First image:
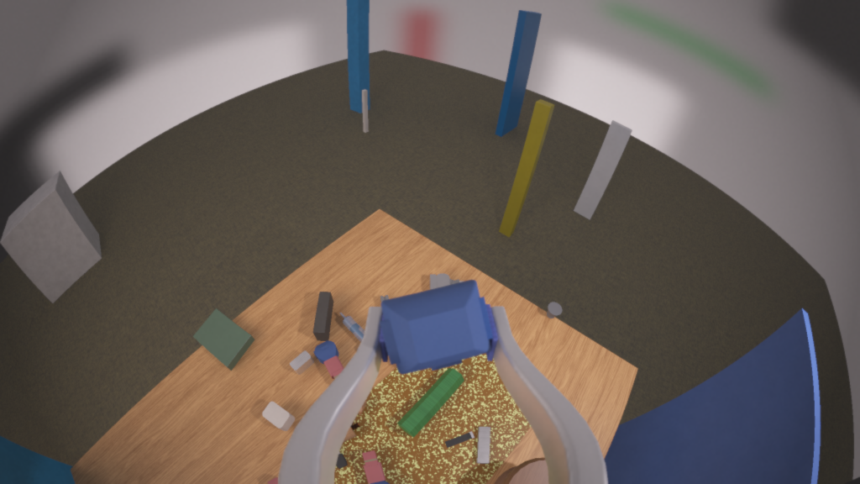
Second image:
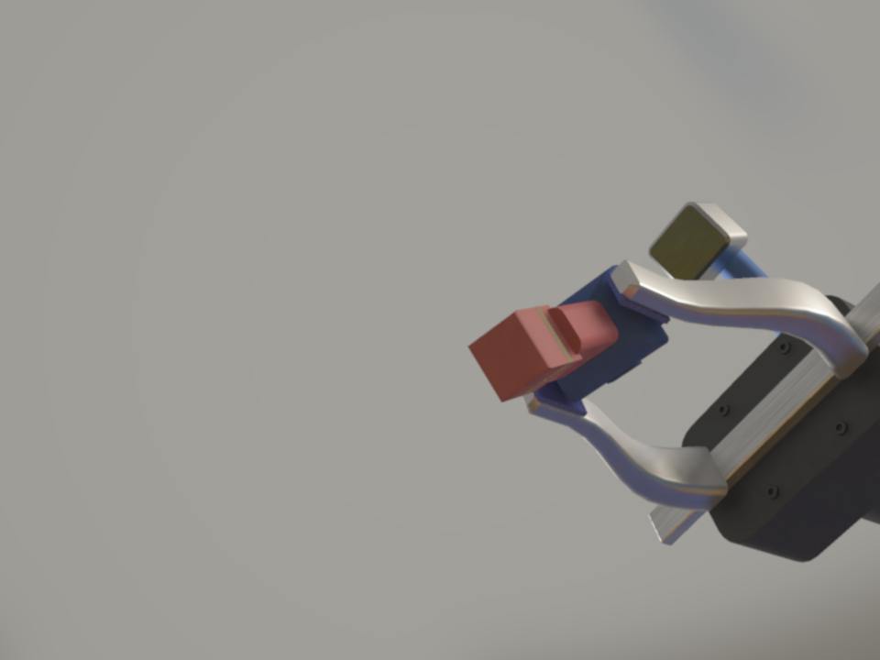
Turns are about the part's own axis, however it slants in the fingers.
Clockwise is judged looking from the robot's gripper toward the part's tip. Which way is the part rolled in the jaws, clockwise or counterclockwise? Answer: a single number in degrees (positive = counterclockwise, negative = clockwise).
13

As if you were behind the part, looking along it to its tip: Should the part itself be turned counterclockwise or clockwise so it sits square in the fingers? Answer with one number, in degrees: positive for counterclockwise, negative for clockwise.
-13

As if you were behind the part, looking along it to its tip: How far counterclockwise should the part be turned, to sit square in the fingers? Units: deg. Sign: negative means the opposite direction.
-13
